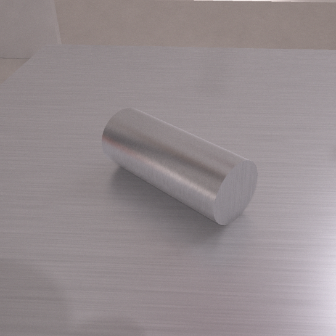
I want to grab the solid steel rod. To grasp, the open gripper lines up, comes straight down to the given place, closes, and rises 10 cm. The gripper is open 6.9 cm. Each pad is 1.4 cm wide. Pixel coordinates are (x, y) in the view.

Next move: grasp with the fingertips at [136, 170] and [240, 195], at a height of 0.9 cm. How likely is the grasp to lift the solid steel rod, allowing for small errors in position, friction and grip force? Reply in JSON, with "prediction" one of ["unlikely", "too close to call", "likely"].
{"prediction": "unlikely"}
